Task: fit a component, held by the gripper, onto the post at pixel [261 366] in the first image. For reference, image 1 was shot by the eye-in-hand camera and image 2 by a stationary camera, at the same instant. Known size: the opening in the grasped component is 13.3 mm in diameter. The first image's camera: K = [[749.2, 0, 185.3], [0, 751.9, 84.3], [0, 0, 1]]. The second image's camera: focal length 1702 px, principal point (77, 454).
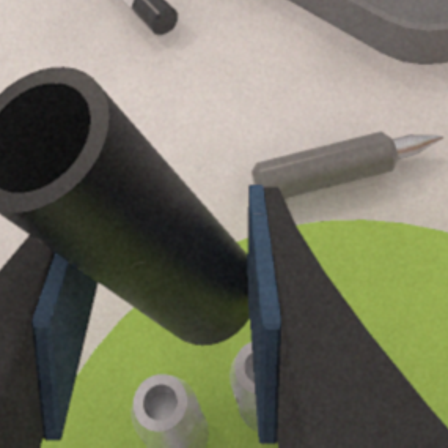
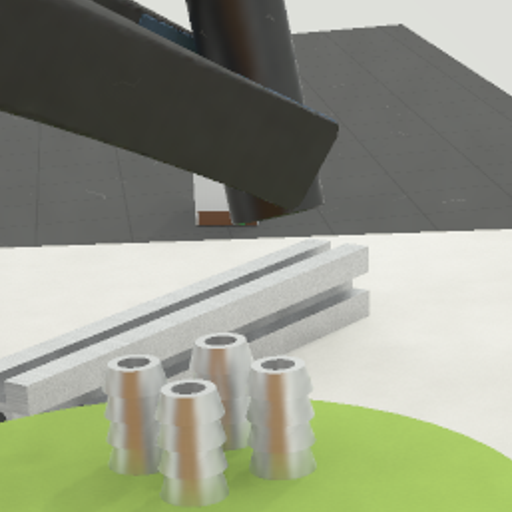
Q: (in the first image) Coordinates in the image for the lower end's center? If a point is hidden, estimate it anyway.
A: (208, 291)
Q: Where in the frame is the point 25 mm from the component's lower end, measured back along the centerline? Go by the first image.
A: (146, 235)
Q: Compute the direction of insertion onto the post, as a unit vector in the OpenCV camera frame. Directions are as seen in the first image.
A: [0.15, 0.63, 0.76]
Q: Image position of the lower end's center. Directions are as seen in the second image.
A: (278, 214)
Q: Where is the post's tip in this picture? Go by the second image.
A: (278, 364)
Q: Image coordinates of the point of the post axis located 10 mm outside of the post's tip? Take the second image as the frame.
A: (275, 313)
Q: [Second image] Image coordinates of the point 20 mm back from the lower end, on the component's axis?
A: (256, 107)
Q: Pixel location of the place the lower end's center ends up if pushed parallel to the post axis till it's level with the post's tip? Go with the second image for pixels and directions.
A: (284, 351)
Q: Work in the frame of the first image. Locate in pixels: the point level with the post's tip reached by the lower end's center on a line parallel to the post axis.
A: (225, 350)
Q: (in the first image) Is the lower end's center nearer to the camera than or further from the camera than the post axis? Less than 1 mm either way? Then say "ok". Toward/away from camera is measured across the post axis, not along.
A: Further
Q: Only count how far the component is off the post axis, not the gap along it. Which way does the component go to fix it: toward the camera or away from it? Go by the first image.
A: Toward the camera, 4.7 mm.
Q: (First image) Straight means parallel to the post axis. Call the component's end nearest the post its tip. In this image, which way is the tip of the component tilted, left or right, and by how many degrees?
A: Right, 14 degrees
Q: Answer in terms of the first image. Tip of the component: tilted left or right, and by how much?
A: Right by 14°
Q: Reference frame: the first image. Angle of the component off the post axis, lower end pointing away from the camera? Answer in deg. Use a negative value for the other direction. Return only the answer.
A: 3
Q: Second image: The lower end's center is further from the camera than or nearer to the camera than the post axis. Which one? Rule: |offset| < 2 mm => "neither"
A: Further
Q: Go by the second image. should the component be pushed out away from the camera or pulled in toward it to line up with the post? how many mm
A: pulled in toward the camera, 7.4 mm
